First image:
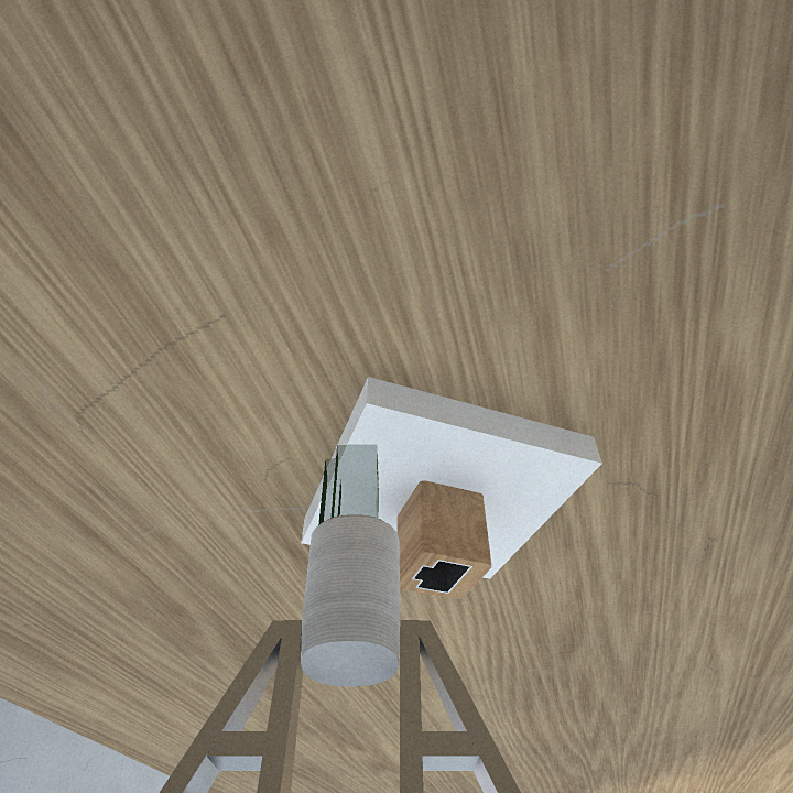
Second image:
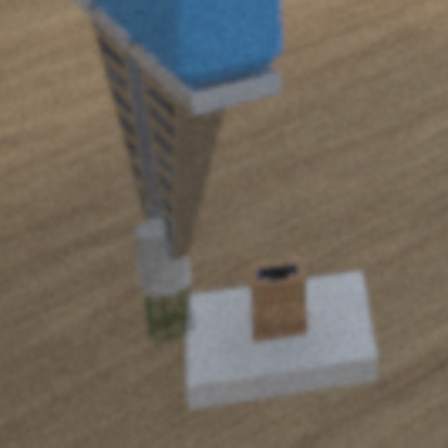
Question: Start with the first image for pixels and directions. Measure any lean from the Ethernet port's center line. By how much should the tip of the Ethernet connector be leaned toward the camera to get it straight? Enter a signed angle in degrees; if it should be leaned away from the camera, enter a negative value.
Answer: 3.2°
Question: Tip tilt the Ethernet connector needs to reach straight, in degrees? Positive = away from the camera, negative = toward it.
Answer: -3.2°
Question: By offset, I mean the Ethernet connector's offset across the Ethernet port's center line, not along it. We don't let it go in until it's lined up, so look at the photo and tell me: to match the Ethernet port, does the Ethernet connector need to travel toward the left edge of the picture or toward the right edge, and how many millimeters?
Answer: Toward the right edge, 16 mm
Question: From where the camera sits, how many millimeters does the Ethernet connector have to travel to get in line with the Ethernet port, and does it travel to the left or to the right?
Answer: 16 mm, to the right
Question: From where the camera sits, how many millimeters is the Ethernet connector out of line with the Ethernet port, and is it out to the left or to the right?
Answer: 16 mm, to the left
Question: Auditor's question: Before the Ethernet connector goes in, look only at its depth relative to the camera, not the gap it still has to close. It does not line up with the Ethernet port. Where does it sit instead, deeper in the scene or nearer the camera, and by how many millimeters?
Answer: Nearer the camera, 39 mm
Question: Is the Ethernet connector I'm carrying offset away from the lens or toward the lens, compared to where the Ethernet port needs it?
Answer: It's offset toward the lens.
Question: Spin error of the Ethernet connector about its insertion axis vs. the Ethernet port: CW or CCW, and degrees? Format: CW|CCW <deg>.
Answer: CCW 20.2
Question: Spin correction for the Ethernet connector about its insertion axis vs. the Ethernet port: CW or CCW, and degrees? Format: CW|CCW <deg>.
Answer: CW 20.2
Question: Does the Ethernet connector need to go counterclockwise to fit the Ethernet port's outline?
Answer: No
